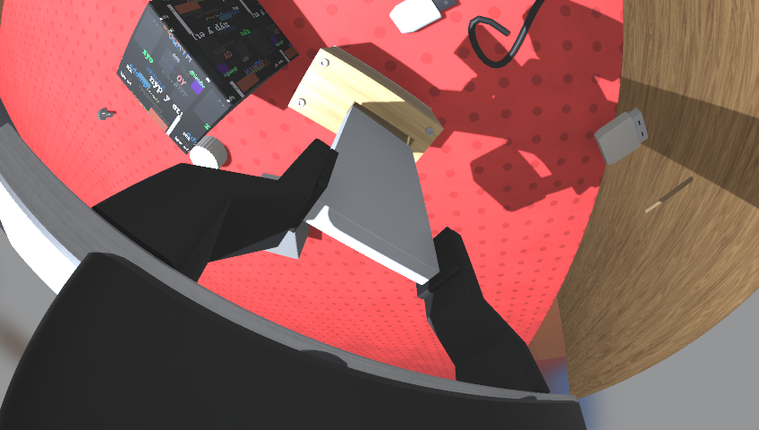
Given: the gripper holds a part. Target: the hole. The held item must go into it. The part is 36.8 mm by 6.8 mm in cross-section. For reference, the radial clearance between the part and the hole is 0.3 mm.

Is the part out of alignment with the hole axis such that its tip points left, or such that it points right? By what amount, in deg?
0°
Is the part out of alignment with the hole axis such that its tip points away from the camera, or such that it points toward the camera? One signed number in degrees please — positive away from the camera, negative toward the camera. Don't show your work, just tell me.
0
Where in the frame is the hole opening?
(381, 126)
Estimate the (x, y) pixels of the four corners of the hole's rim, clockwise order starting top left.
(355, 101), (414, 140), (406, 150), (347, 113)
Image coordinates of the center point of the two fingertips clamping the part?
(380, 210)
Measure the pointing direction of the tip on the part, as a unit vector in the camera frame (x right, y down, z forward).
[0.01, -0.59, 0.81]
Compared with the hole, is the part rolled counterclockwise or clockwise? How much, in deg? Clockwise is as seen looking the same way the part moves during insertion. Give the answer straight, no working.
Clockwise, 3°
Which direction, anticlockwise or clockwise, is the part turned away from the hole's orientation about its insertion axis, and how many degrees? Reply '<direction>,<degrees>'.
clockwise,3
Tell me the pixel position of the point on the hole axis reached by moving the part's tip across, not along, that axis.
(381, 130)
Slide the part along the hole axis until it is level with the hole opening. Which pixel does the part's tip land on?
(379, 127)
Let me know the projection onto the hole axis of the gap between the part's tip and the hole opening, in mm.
7.0 mm
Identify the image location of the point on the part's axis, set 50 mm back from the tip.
(377, 179)
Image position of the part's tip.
(379, 131)
